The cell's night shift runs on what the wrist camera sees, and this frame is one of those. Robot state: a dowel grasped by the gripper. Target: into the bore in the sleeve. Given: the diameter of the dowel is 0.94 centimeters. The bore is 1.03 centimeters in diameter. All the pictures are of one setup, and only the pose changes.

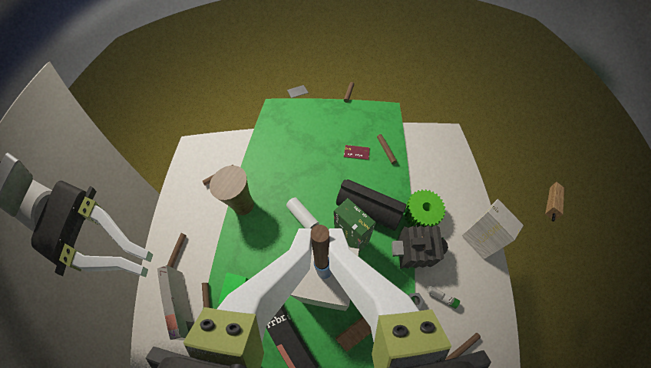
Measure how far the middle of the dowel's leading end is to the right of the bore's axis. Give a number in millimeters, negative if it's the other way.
0
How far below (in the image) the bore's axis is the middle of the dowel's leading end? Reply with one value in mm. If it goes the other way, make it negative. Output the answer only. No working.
2
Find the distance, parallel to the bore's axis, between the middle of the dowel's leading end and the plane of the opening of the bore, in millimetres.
Can't tell exactly when looking along the axis: probably 0 to 13 mm. A side view would settle it.

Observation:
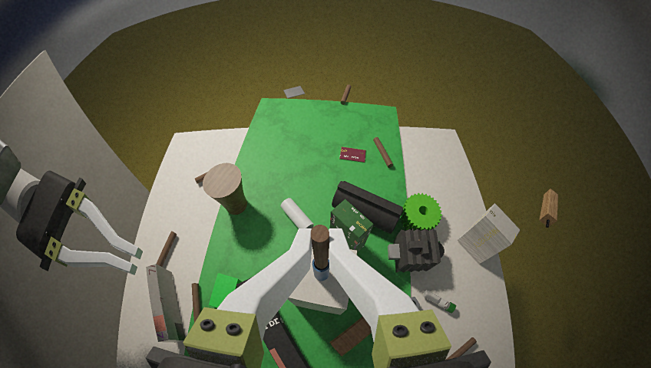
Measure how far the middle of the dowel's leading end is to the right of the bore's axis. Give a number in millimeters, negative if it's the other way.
0
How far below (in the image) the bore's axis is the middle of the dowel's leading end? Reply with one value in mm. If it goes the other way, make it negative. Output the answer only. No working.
0
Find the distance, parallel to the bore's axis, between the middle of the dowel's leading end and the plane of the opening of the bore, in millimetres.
Can't tell exactly when looking along the axis: probably 0 to 6 mm. A side view would settle it.

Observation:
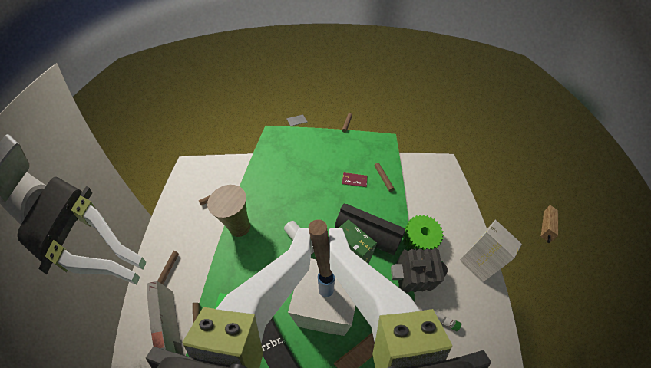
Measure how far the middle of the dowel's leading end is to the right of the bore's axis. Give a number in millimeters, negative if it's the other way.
0
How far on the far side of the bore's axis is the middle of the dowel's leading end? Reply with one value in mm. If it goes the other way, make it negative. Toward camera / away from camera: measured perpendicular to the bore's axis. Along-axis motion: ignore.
1
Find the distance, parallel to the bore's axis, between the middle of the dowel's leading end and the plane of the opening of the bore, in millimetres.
9 mm

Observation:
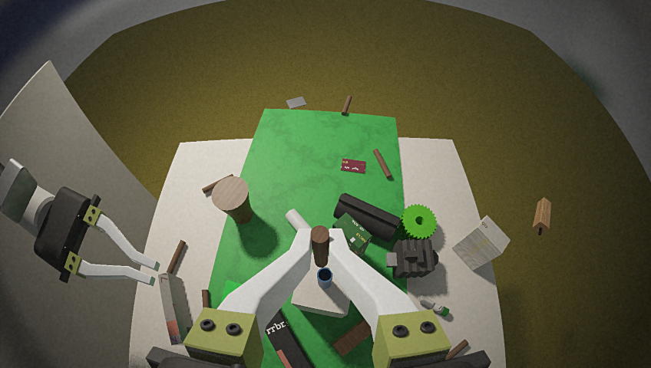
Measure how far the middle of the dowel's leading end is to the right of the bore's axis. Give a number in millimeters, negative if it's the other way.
-3
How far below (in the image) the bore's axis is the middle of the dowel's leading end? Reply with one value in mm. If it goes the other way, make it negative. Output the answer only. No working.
-4
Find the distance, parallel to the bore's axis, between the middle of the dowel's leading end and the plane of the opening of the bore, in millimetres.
Can't tell exactly when looking along the axis: probably 10 to 31 mm. A side view would settle it.
